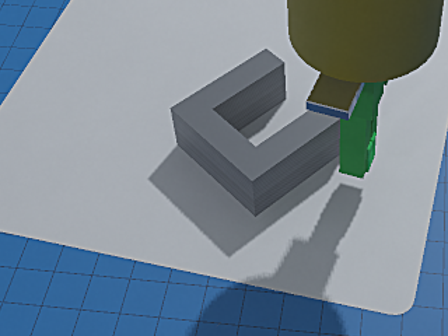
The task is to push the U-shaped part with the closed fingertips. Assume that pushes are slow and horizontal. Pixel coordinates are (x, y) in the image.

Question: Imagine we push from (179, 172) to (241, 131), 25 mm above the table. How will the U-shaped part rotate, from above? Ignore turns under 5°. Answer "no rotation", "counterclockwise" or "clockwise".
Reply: no rotation
